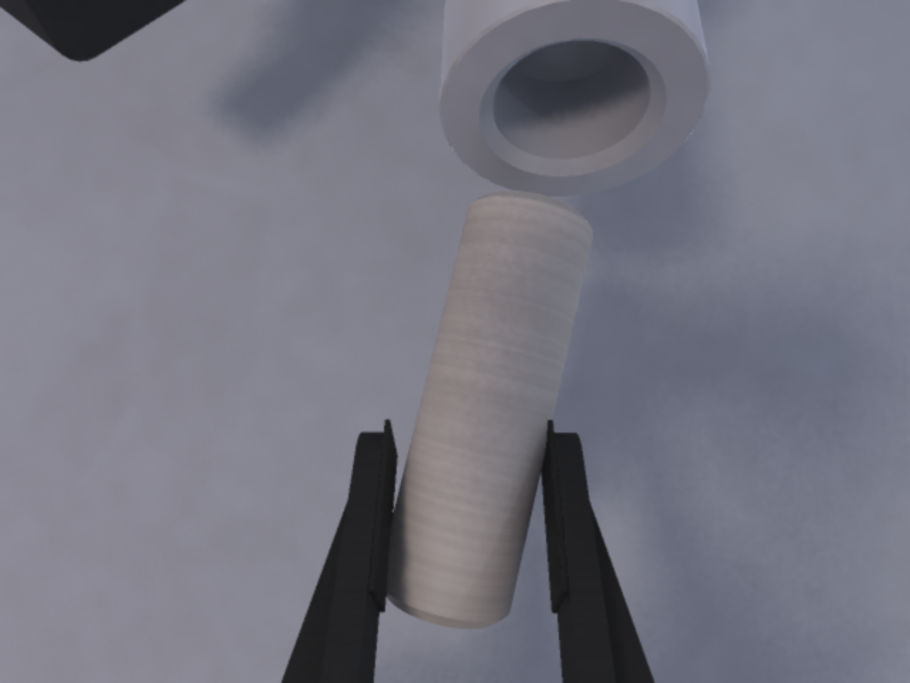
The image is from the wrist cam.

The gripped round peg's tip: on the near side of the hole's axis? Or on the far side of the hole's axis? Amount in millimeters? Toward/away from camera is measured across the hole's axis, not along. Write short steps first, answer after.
Tip at [532, 212], hole at [570, 117]
Gap along the axis ≈ 8.3 mm
Pushed straight in, it lands at [531, 171]
Its miss has a component of 50.1 px to the far side
Scale that way ≈ 4.39 px/mm
Offset = 50.1 / 4.39 = 11.4 mm
So: 11.4 mm to the far side
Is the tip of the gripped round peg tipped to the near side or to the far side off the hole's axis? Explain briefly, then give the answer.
If it were straight, the gripped round peg would be seen about 55° from end-on
It's seen about 71° from end-on
Its tail end leans 71 - 55 = 16° to the far side, so its tip points to the near side
So: near side
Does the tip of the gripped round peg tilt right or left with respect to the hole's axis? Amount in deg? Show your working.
Tip at [532, 212]
50 mm back along its center line: [460, 521]
If it were straight, that would be at [540, 537]
The difference has a component of 89.2 px left
At about 7.08 px/mm, that's 89.2 / 7.08 = 12.6 mm
Its tail end leans asin(12.6 / 50) = 15° that way, so its tip points right
So: 15° right
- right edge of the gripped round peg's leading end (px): [584, 221]
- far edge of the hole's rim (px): [570, 168]
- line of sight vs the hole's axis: 47°
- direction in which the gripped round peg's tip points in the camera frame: [0.23, -0.97, 0.11]
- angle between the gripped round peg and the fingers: 33°
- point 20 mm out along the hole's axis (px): [577, 231]
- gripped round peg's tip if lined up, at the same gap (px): [573, 162]
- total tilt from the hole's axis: 21°
